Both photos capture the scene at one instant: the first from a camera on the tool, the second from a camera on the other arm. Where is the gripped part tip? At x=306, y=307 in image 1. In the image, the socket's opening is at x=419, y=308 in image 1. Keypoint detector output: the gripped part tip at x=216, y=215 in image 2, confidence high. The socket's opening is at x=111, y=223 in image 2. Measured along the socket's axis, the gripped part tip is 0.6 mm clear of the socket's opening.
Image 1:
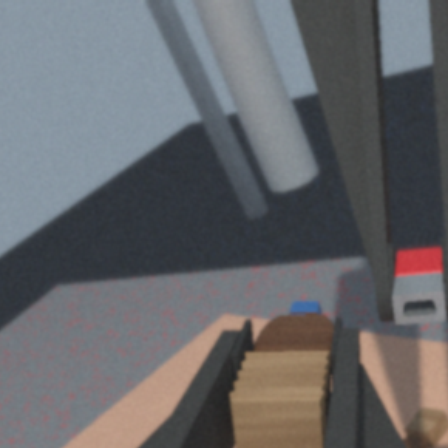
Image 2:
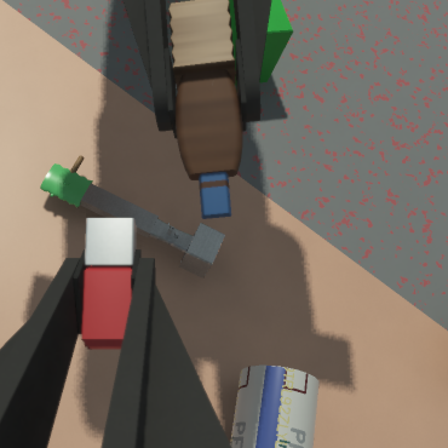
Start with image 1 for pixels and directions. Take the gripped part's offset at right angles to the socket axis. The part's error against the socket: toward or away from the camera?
Away
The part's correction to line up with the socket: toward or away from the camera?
Toward
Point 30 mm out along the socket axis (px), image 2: x=115, y=95
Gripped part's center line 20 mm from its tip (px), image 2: x=209, y=126
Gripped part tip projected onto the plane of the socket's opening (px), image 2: x=216, y=218
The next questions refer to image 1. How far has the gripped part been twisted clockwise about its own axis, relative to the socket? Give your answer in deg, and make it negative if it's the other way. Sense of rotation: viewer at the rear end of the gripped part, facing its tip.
6
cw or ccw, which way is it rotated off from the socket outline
cw
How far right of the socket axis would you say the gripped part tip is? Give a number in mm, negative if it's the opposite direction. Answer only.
-21.6
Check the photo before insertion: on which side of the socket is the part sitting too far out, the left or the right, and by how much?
The left, 21.6 mm
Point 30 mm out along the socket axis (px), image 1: x=417, y=384
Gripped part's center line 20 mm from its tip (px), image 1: x=296, y=348
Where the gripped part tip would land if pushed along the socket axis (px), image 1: x=306, y=306
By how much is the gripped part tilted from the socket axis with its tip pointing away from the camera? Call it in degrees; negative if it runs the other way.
3
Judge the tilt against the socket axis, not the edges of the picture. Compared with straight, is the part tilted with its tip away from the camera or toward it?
It's tilted with its tip away from the camera.
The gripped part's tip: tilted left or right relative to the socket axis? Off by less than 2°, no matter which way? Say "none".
Left
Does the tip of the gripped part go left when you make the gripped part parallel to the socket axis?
No
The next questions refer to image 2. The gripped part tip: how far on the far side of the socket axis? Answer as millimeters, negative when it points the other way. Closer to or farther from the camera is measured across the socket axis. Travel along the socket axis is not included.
-3.2
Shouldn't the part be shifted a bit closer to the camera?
No
